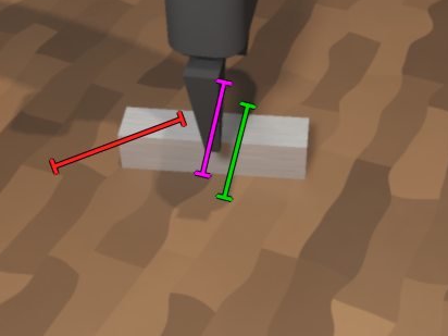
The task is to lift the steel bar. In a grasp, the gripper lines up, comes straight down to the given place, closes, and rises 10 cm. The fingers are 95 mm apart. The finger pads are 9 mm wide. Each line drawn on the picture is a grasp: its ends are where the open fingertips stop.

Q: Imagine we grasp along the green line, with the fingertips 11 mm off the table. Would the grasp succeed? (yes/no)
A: yes
